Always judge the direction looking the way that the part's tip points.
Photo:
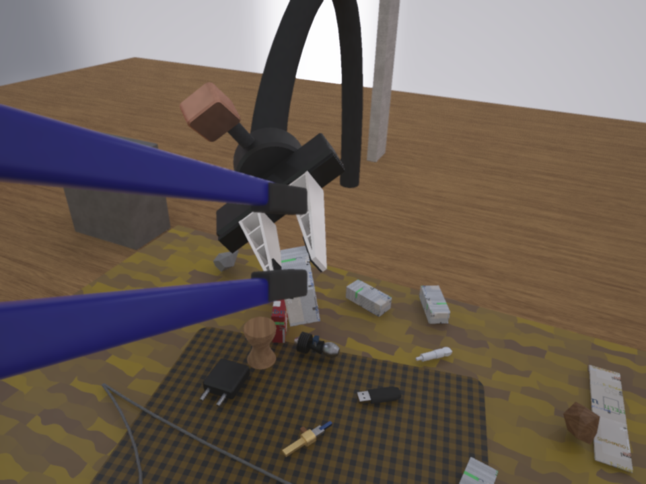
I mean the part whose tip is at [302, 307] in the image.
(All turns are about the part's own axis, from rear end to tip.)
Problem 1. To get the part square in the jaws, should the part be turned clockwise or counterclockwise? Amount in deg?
Clockwise, 27°
